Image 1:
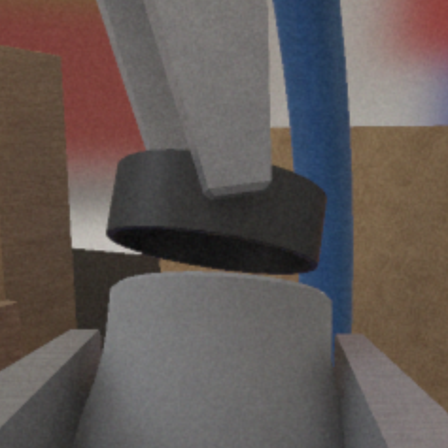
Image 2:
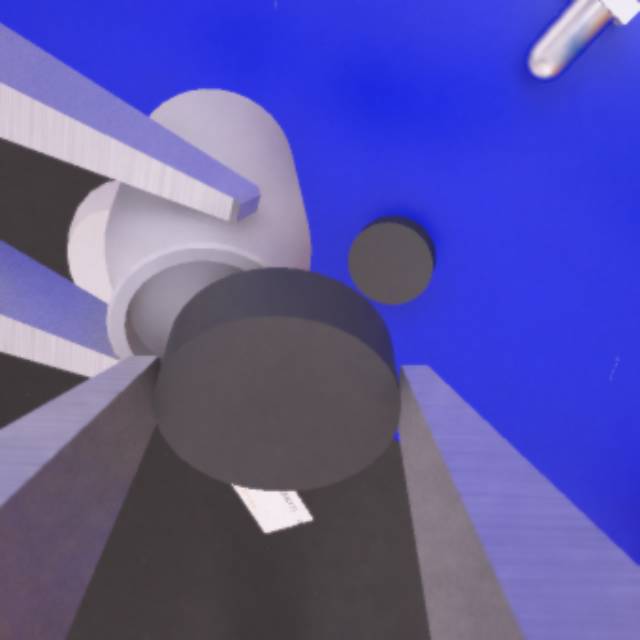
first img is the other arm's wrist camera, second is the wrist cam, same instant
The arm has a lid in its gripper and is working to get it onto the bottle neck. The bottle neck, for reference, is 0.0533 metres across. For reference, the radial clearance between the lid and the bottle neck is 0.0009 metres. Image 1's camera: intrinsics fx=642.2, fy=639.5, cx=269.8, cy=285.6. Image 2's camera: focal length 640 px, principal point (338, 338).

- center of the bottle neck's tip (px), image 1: (222, 295)
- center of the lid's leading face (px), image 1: (213, 253)
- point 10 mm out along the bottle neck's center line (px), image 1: (224, 256)
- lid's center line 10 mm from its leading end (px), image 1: (218, 219)
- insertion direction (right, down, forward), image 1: [-0.04, 0.98, -0.21]
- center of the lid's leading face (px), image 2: (281, 361)
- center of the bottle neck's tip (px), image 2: (206, 330)
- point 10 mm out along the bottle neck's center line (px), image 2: (205, 351)
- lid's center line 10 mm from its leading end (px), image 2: (280, 387)
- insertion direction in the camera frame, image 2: [-0.14, -0.57, 0.81]
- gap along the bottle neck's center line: 16 mm
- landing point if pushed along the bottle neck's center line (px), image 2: (278, 328)
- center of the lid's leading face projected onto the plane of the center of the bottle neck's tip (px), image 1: (209, 308)
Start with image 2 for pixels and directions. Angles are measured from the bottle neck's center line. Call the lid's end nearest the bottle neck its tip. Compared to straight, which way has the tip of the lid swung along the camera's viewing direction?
Toward the camera
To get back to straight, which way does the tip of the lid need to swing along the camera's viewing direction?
Away from the camera
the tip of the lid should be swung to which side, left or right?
left
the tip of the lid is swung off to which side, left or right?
right
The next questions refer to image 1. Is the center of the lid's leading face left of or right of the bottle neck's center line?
left
